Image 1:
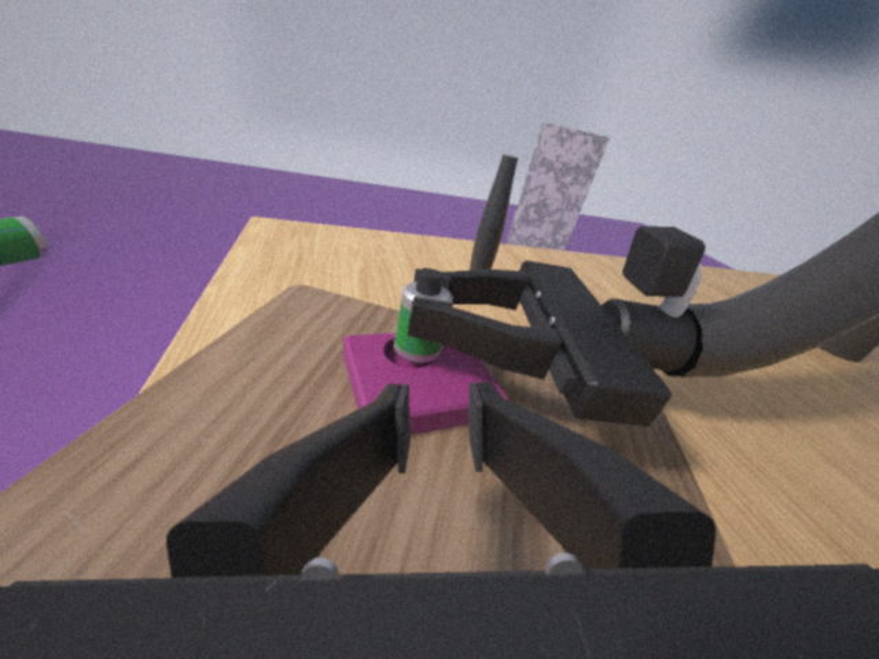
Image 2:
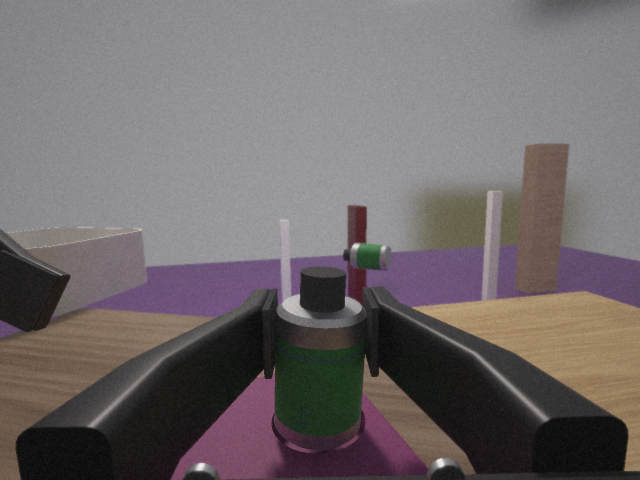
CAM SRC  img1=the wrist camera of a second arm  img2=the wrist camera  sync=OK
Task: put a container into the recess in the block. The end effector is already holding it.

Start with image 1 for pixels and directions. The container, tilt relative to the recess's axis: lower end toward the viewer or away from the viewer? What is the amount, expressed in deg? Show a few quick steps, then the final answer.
If it were straight, the container would be seen about 53° from end-on
It's seen about 57° from end-on
Its top leans 57 - 53 = 4° away from the viewer, so its lower end points toward the viewer
Answer: 4° toward
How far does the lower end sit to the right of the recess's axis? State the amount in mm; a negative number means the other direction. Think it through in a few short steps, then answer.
Lower end at (417, 350), recess at (409, 351)
Gap along the axis ≈ 1.9 mm
Pushed straight in, it lands at (416, 352)
Its miss has a component of 7.3 px to the right
Scale that way ≈ 1.44 px/mm
Offset = 7.3 / 1.44 = 5.1 mm
Answer: +5.1
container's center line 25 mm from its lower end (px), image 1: (422, 319)
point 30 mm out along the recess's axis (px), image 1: (415, 315)
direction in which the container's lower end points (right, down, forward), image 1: [-0.18, 0.85, 0.50]
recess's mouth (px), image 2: (318, 418)
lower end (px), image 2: (317, 422)
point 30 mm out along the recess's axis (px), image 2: (316, 345)
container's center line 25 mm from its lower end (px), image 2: (319, 360)
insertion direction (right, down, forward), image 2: [0.02, 0.99, 0.16]
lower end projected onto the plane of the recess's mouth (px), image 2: (317, 427)
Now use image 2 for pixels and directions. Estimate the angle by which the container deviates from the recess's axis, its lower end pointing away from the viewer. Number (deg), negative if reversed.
0
